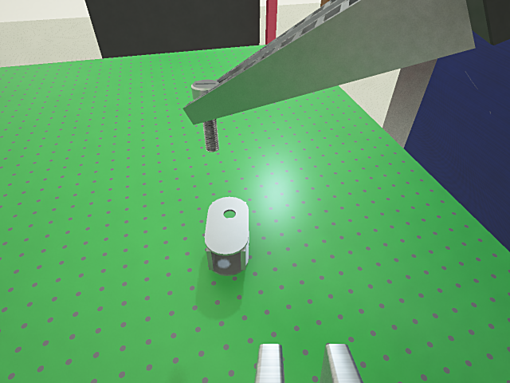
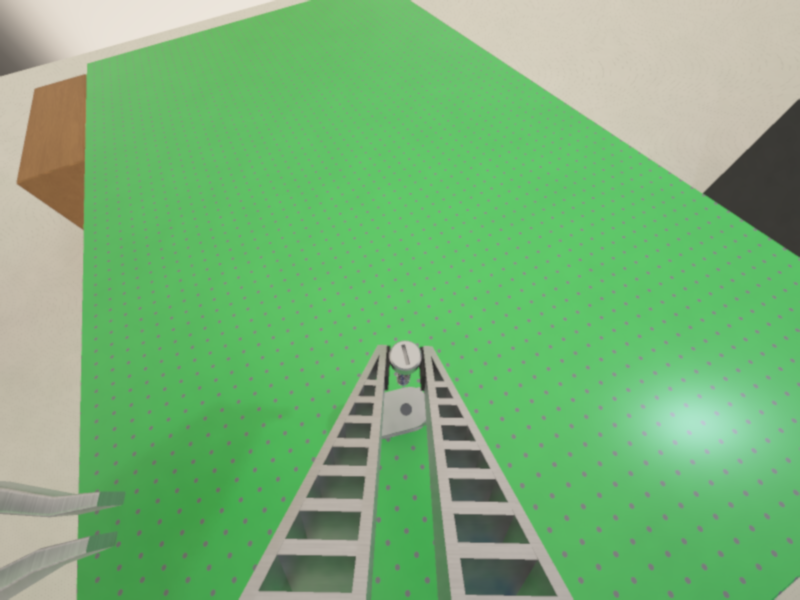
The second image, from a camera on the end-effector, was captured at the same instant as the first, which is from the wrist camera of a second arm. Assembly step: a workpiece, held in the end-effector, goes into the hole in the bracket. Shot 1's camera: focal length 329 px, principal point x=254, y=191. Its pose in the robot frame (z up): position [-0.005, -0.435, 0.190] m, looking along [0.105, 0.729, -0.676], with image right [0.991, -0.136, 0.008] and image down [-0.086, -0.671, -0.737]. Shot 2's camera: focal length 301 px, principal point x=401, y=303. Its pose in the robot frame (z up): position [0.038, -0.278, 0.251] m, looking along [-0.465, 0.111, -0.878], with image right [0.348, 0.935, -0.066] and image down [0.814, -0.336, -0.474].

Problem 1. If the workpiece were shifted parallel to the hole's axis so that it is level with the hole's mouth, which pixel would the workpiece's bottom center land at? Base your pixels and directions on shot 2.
x=407, y=397

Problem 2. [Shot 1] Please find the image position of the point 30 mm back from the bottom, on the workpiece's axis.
x=207, y=100

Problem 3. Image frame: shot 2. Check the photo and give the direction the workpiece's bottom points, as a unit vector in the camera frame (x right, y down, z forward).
[-0.02, 0.51, 0.86]

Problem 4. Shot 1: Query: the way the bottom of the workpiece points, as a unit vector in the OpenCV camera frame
[0.02, 0.80, 0.60]

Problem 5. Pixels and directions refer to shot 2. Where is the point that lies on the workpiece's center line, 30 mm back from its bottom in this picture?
x=404, y=361

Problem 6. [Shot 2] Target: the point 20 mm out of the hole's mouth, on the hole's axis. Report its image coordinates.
x=404, y=404

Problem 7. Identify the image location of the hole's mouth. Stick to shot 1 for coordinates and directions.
x=229, y=213

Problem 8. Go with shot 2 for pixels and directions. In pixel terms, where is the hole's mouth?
x=406, y=409

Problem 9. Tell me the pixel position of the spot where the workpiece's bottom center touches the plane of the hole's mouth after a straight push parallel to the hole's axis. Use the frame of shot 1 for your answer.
x=218, y=210

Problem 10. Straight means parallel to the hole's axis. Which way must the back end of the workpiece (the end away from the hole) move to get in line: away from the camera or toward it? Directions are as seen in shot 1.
Toward it

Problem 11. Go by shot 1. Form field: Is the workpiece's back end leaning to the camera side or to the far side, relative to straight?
The back end leans 5.8° to the far side.

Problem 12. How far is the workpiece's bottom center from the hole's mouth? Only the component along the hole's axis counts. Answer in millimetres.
52 mm

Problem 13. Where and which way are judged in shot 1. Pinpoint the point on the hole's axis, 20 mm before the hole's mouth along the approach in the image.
x=228, y=192

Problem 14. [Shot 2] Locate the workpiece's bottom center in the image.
x=403, y=379

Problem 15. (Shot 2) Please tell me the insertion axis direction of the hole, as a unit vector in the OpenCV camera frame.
[0.07, 0.47, 0.88]

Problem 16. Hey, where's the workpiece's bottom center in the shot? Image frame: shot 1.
x=212, y=149

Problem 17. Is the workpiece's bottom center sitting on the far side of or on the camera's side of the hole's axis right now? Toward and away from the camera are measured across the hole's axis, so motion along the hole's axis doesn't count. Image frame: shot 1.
far side

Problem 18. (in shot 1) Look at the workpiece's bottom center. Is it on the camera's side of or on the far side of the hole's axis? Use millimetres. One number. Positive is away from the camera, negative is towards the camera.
4

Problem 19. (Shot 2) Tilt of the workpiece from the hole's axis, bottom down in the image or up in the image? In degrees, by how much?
down, 2.6 degrees

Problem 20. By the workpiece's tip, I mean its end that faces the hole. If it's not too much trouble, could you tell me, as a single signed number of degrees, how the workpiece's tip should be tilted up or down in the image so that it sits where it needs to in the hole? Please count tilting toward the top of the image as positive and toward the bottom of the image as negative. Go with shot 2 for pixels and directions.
+2.6°
